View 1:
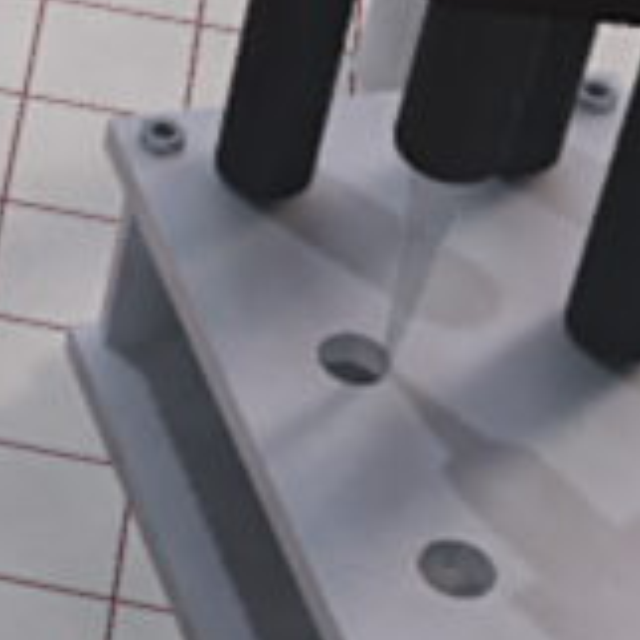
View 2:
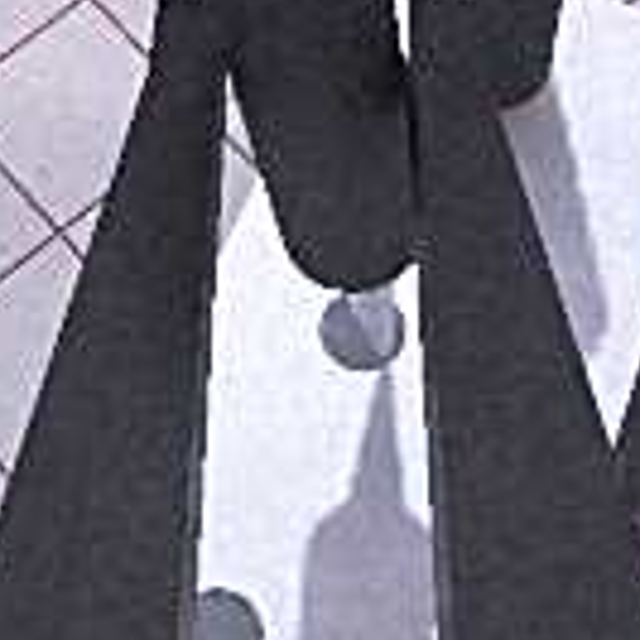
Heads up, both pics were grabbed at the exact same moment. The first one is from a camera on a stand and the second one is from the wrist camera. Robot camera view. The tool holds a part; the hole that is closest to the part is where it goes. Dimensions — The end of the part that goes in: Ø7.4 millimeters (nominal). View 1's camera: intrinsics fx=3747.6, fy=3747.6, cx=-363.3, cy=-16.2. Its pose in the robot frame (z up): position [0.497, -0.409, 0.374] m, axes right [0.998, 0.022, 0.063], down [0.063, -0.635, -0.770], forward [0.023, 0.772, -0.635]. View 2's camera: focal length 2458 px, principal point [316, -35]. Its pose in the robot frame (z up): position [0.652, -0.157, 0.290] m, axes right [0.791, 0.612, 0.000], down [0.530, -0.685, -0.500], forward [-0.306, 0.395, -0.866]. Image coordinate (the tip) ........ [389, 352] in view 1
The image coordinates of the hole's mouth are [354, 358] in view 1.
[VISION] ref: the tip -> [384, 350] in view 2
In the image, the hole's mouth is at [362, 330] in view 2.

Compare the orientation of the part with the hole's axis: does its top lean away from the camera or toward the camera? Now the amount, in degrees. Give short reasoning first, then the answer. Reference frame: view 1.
Tip at [389, 352]
50 mm back along its center line: [468, 77]
If it were straight, that would be at [473, 41]
The difference has a component of 32.9 px toward the camera
At about 5.48 px/mm, that's 32.9 / 5.48 = 6.0 mm
Its top leans asin(6.0 / 50) = 7° that way, so its tip points away from the camera
Final answer: Toward, 7°
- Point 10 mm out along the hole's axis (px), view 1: [369, 300]
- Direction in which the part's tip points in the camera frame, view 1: [-0.03, 0.69, 0.72]
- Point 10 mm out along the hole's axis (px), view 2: [364, 292]
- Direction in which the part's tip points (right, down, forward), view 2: [0.09, 0.43, 0.90]
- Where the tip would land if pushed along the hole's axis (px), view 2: [383, 359]
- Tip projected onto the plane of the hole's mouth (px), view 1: [385, 368]
